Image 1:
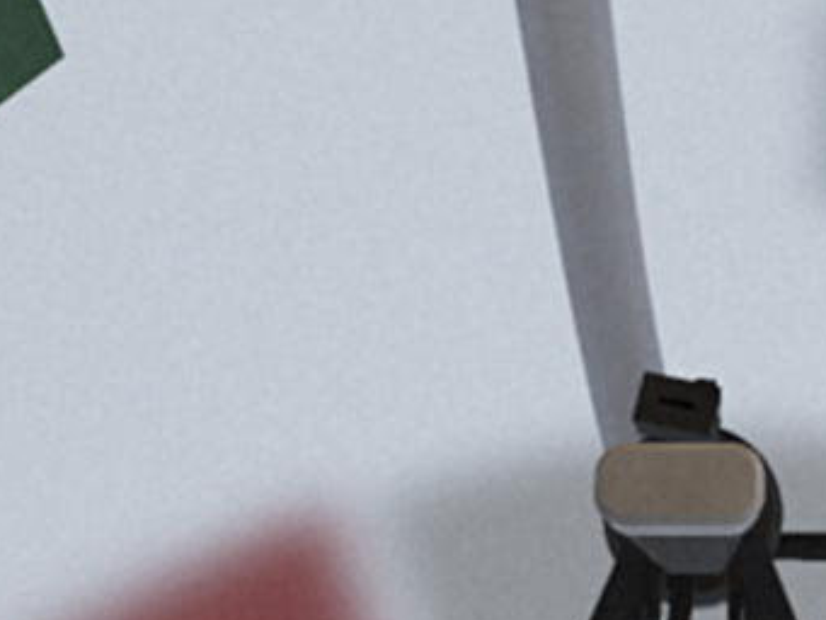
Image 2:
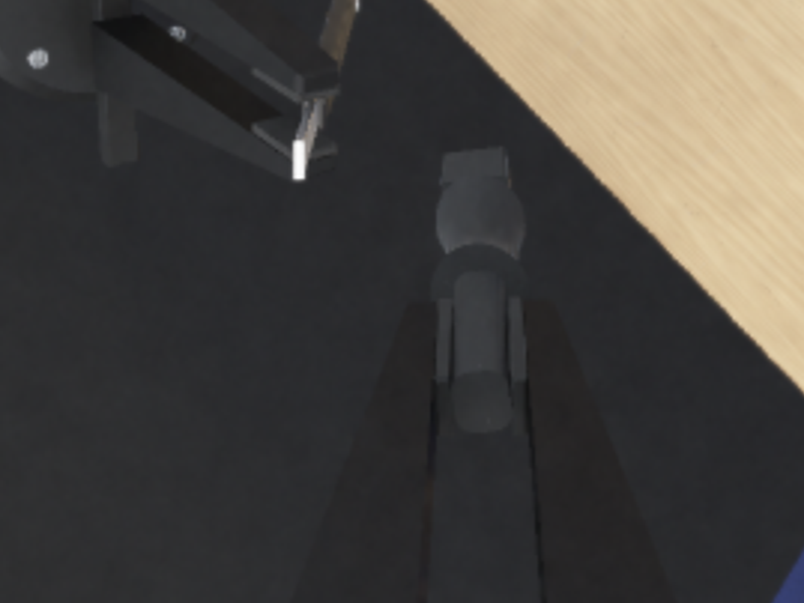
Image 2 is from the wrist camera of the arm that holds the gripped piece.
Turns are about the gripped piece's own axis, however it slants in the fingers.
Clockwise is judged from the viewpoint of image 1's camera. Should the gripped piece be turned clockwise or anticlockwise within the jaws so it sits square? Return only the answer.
Anticlockwise

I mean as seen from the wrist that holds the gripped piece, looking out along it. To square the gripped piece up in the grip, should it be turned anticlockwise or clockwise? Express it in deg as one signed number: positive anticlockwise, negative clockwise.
-6

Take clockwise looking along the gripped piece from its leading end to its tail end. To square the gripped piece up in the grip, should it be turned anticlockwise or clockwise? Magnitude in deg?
Anticlockwise, 6°
